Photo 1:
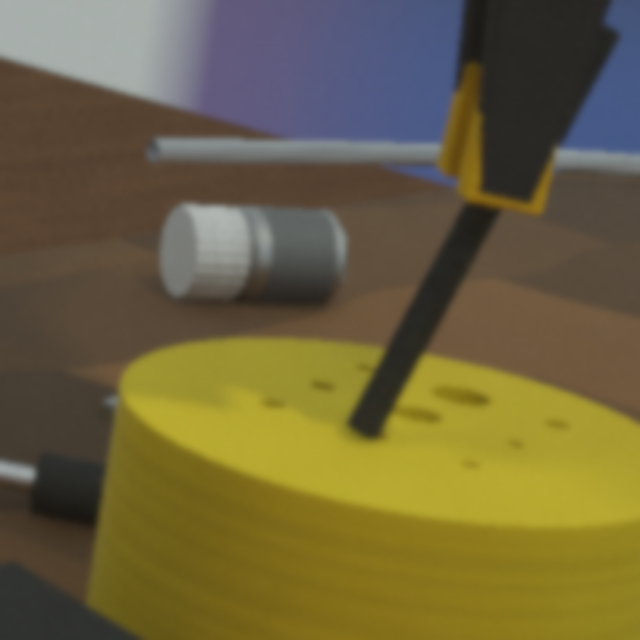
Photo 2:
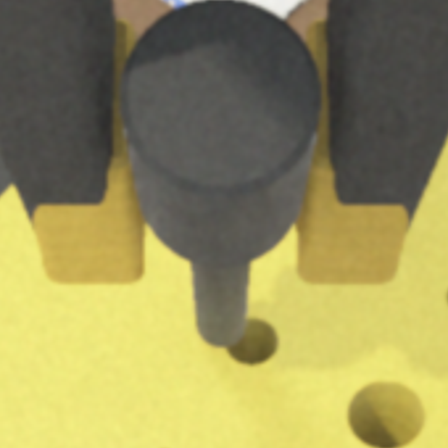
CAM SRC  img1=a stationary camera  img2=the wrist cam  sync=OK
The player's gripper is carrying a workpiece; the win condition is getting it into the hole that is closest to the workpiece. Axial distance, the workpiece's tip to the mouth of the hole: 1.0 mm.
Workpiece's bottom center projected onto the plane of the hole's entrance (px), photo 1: [360, 438]
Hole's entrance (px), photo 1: [369, 433]
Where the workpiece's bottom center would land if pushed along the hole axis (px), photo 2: [221, 327]
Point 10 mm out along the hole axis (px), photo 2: [248, 286]
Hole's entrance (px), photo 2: [251, 341]
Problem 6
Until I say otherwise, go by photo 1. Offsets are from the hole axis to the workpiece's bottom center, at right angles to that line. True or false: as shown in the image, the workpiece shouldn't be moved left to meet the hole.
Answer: True
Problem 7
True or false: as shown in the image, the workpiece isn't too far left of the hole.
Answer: False
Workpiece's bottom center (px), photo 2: [220, 322]
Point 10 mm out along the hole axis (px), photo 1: [380, 363]
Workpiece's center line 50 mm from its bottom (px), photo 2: [220, 173]
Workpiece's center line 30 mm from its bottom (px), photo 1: [465, 238]
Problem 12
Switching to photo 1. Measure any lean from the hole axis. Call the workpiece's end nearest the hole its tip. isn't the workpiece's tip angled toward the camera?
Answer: yes
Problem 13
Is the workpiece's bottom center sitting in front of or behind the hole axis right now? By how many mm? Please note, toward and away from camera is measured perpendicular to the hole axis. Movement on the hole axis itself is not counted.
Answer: In front, 3.2 mm
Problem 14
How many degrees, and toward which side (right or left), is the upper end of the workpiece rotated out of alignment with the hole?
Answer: 19° to the right
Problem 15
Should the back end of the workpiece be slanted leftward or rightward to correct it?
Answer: It should be slanted leftward.
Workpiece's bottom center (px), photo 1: [361, 431]
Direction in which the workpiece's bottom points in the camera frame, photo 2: [0.00, 0.03, 1.00]
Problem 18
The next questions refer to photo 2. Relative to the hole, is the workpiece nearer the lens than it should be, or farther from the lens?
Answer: Farther
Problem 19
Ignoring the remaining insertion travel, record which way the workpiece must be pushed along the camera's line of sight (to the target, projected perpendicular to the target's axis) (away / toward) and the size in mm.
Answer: Toward, 1.8 mm
